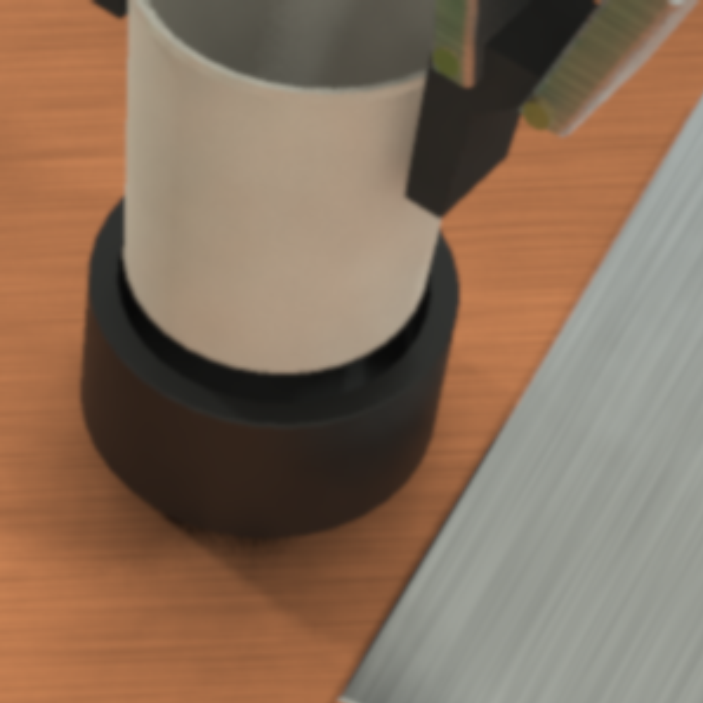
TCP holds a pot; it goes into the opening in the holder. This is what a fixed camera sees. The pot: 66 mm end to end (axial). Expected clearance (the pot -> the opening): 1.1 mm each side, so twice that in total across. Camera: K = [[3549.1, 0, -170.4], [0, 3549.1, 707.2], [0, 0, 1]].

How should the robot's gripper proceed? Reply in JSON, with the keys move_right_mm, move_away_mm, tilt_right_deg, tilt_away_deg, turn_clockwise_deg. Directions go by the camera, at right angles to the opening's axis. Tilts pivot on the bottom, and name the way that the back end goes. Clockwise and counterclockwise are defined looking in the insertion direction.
{"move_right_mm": 0.3, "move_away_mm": 0.0, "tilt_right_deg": 0, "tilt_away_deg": 0, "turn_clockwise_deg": 0}
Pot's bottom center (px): x=275, y=254
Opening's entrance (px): x=273, y=279
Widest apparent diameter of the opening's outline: 314 px
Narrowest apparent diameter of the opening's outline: 238 px
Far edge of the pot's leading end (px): x=290, y=143
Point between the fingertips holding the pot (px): x=293, y=75
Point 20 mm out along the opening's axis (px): x=285, y=196
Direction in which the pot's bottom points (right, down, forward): [0.02, 0.55, 0.83]
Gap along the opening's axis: 6.0 mm
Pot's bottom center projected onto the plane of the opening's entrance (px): x=271, y=279
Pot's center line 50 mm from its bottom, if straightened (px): x=305, y=31
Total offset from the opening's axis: 0.3 mm
